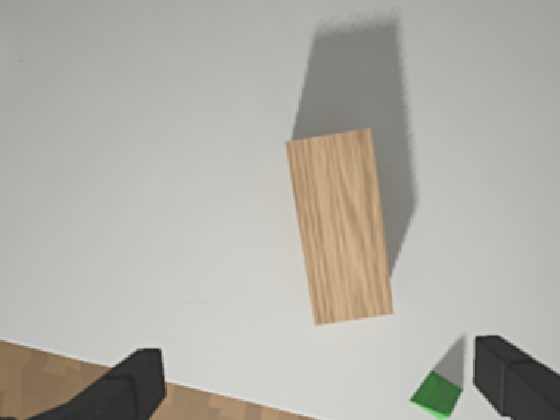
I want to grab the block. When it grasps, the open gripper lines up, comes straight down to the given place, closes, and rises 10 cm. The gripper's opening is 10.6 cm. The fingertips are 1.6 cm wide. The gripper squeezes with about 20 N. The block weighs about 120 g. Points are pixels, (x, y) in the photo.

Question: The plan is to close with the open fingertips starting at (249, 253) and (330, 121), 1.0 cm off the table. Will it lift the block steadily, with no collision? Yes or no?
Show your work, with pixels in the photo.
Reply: Way in: clear.
The fingers overlap it by 2.2 cm from their tips.
They meet a corner or a slope.
That's too steep for friction to hold.
Answer: No
